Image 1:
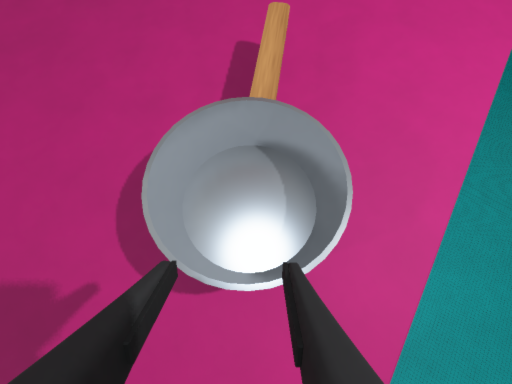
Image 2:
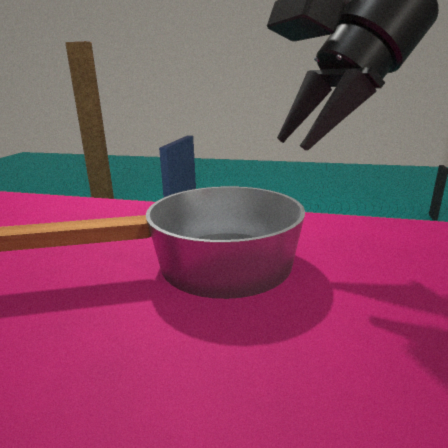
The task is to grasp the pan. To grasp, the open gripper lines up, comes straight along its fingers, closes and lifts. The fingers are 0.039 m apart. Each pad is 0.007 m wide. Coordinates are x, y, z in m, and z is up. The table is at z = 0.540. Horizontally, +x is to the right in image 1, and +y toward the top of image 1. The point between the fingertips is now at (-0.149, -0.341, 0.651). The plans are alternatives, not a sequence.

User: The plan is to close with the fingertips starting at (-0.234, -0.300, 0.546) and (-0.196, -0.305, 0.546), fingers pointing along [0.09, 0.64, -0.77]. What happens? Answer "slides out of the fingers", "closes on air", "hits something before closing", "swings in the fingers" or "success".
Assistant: hits something before closing

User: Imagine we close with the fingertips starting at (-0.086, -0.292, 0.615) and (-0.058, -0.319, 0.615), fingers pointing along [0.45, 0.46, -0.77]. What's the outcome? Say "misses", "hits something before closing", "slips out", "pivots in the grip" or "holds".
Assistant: misses

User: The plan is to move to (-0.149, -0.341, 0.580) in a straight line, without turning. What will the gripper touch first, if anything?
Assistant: The pan
